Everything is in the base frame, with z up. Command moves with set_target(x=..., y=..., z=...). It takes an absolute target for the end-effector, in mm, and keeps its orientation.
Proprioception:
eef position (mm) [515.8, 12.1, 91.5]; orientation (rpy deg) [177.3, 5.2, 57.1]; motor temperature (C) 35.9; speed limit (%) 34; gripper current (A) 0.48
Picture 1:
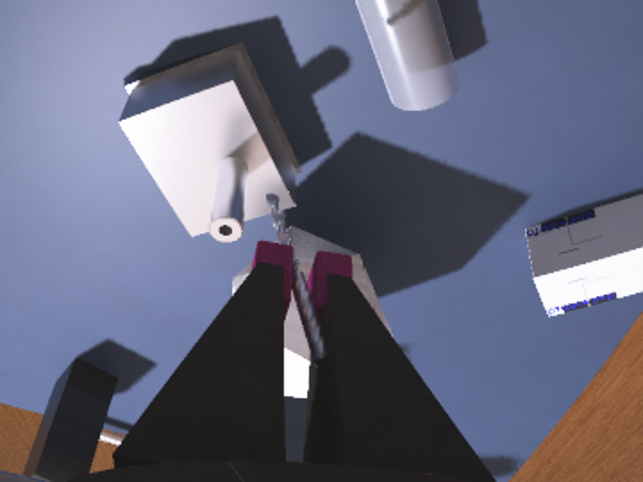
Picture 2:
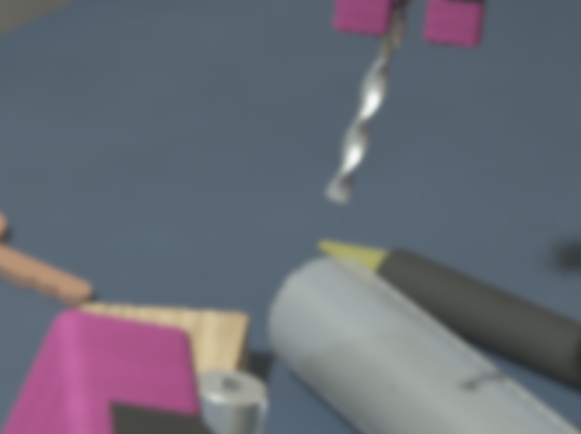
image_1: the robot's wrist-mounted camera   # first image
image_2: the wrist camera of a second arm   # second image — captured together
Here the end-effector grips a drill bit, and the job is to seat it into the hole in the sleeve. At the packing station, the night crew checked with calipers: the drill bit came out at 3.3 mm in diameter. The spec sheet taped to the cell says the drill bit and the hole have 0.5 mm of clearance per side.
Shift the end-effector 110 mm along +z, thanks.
set_target(x=515.8, y=12.1, z=201.5)
